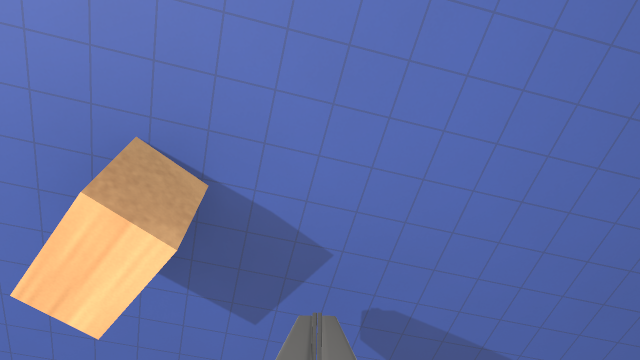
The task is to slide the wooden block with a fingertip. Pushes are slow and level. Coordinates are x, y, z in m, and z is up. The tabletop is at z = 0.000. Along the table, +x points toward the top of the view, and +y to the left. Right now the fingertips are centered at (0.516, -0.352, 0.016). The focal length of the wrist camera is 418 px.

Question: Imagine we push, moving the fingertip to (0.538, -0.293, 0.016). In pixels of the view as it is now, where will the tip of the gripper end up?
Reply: (115, 275)

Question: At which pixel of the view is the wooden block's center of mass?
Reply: (117, 236)

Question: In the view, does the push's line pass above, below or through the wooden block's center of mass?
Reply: Below it

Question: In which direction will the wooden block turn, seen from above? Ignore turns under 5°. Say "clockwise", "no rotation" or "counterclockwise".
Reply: clockwise
